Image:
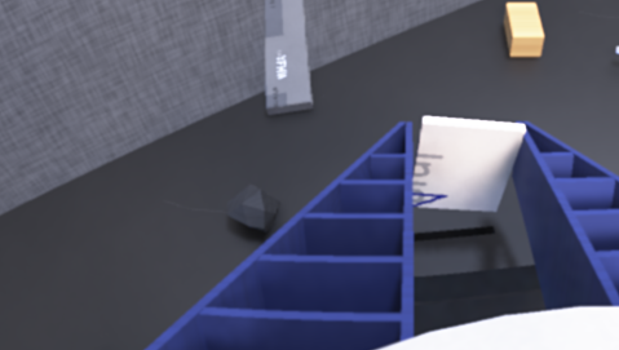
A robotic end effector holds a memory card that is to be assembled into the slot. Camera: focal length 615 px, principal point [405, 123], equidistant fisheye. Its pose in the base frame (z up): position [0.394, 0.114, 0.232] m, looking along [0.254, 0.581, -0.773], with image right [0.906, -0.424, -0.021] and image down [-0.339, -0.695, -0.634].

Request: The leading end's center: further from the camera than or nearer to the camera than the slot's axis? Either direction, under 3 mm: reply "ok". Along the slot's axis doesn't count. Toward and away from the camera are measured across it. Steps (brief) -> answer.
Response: Leading end at [452, 206], slot at [451, 233]
Gap along the axis ≈ 11.4 mm
Pushed straight in, it lands at [451, 230]
Its miss has a component of 3.2 px further from the camera
Scale that way ≈ 2.89 px/mm
Offset = 3.2 / 2.89 = 1.1 mm
=> ok
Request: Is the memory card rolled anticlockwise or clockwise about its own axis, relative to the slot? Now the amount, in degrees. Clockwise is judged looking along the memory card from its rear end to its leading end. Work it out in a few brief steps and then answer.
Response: Across its leading end, its midline runs from [407, 203] to [495, 208]
Matched to the slot, that would run from [408, 206] to [495, 205]
So it's rolled about 5° clockwise
=> clockwise, 5°
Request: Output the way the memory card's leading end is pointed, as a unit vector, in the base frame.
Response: [-0.15, -0.03, -0.99]
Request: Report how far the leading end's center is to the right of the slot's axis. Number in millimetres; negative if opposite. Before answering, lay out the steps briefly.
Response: Leading end at [452, 206], slot at [451, 233]
Gap along the axis ≈ 11.4 mm
Pushed straight in, it lands at [451, 230]
Its miss has a component of 0.5 px to the left
Scale that way ≈ 3.54 px/mm
Offset = 0.5 / 3.54 = 0.1 mm
=> -0.1
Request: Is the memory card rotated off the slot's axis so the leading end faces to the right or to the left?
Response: left
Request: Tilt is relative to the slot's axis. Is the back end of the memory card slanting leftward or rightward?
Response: It slants rightward.
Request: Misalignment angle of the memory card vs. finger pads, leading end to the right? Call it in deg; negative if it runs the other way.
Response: -7
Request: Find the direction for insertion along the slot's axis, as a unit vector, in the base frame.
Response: [-0.03, -0.09, -1.00]
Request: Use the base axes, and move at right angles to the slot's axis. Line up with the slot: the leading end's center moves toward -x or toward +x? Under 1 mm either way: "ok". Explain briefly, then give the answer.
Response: Move to the right ≈ 0.1 mm, along [0.87, -0.50, 0.02]
Move further from the camera ≈ -1.1 mm, along [0.50, 0.86, -0.10]
x: 0.1 × 0.87 + -1.1 × 0.5 = -0.5 mm
=> ok
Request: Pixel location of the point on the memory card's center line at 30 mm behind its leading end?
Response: [473, 129]
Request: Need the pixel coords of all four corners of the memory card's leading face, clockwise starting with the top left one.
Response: [407, 200], [495, 205], [496, 212], [407, 206]
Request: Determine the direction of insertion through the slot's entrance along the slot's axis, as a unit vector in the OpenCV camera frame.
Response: [0.03, 0.71, 0.71]
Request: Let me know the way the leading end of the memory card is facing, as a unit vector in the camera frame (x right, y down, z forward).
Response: [-0.11, 0.70, 0.71]
